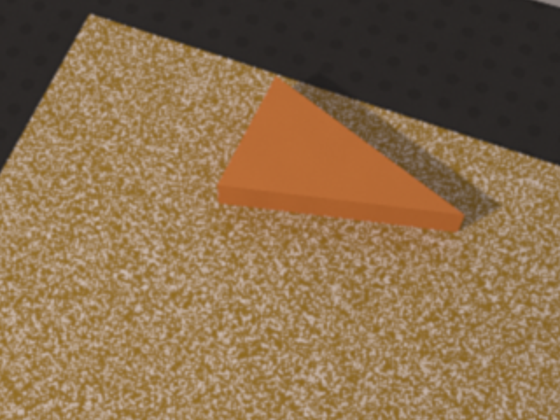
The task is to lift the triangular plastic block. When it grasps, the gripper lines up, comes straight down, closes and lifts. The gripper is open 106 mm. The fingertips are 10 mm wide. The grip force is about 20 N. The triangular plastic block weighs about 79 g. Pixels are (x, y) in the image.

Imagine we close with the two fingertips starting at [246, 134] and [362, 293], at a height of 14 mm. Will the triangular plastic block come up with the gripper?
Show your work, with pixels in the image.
Way in: a finger hits the triangular plastic block at [253, 125].
Answer: No.
